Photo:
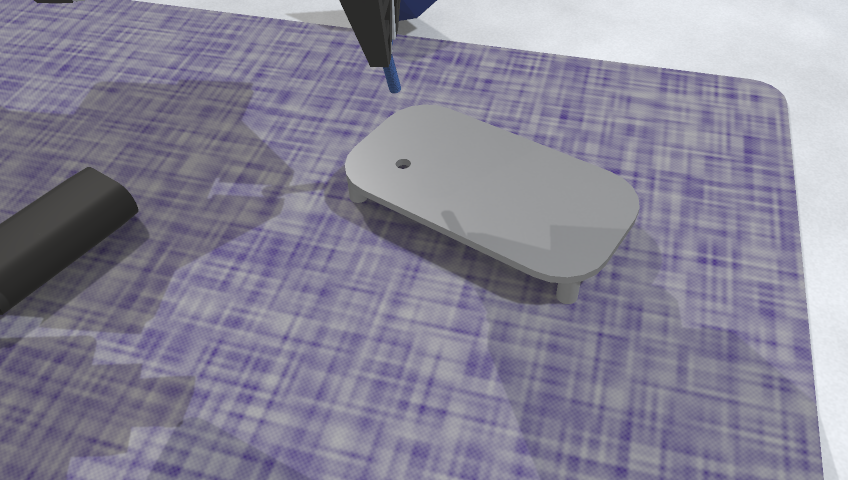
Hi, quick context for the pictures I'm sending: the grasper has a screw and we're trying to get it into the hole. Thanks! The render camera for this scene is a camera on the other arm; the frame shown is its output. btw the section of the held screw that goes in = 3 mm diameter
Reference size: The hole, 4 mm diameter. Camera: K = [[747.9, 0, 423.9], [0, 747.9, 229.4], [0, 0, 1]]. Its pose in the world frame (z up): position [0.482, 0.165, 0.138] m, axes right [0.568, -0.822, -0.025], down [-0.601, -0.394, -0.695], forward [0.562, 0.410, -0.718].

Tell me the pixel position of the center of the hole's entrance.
x=403, y=163
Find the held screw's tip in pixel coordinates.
x=395, y=89
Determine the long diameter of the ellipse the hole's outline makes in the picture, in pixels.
15 px
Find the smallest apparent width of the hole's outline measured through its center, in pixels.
10 px
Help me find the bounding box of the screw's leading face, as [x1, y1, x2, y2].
[389, 84, 401, 93]
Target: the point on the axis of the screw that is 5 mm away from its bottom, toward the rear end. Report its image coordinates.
x=391, y=74
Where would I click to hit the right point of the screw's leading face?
x=401, y=88
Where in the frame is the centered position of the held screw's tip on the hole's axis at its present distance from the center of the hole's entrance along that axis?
x=398, y=91
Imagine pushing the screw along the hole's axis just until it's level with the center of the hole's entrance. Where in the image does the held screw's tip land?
x=399, y=161
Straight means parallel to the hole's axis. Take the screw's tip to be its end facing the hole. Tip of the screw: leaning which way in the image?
Right
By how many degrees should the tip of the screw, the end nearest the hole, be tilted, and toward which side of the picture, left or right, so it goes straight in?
8.5° to the left
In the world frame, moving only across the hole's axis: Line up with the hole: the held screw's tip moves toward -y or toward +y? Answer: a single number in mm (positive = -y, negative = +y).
1.2
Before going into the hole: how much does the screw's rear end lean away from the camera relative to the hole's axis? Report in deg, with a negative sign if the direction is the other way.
-10.2
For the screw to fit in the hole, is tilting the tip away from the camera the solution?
No
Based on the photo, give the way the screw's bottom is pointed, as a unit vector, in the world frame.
[0.23, -0.01, -0.97]
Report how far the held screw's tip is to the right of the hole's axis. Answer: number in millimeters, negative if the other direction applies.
-0.8
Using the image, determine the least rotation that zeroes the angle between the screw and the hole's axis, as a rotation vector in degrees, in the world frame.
[0, 13, 0]
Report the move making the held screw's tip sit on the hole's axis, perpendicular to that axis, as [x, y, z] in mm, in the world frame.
[-0.1, -1.2, 0.0]
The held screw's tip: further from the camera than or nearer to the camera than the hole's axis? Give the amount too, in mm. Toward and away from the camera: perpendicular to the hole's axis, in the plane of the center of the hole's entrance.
further, 0.8 mm
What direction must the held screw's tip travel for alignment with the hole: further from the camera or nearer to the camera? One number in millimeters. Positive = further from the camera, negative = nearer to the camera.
-0.8
